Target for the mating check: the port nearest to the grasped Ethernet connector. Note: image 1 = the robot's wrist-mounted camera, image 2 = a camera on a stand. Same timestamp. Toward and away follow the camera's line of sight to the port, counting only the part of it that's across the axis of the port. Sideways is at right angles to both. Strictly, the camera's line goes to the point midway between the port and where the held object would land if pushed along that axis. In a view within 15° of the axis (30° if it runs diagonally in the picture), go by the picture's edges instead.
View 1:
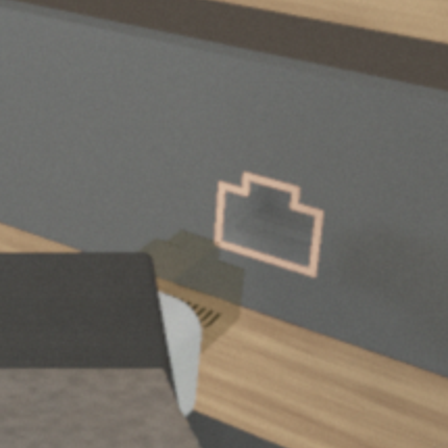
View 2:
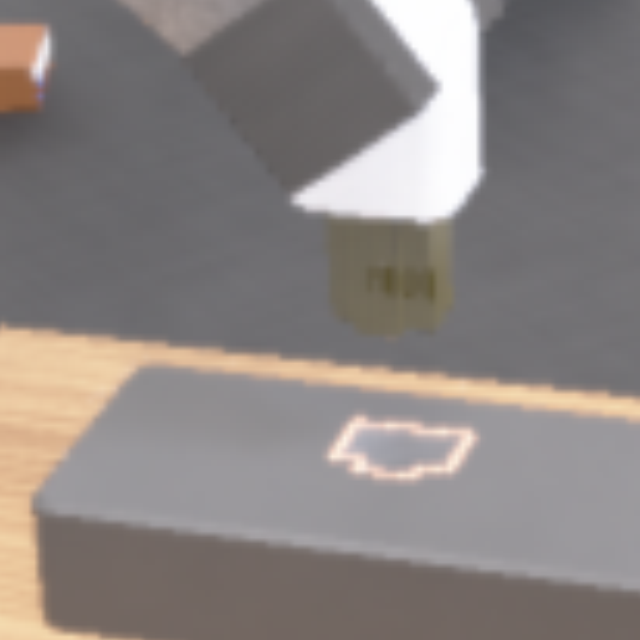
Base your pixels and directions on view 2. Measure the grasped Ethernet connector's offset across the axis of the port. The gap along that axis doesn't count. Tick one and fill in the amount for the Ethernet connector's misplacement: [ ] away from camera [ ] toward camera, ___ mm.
Toward camera, 1.0 mm
